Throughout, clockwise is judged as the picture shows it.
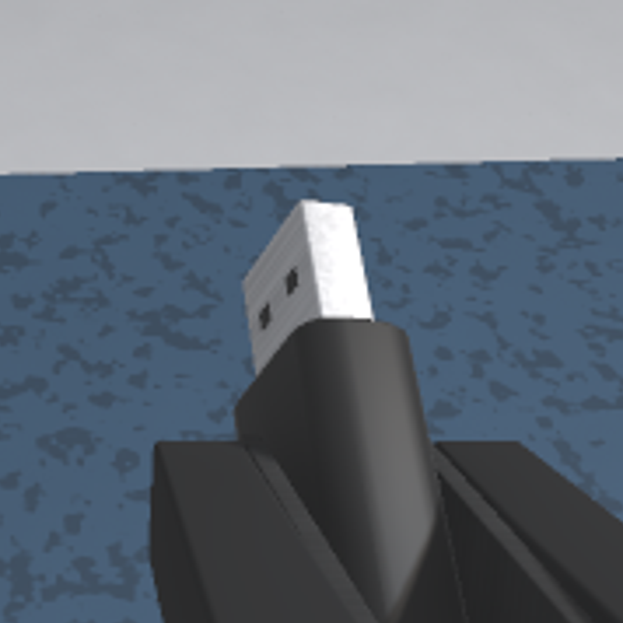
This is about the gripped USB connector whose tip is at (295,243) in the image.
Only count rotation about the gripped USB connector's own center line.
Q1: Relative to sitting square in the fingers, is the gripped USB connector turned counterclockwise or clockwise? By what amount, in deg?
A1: 11 degrees clockwise
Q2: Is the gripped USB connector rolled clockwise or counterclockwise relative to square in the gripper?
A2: Clockwise
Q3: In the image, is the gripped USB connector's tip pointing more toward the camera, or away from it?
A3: Away
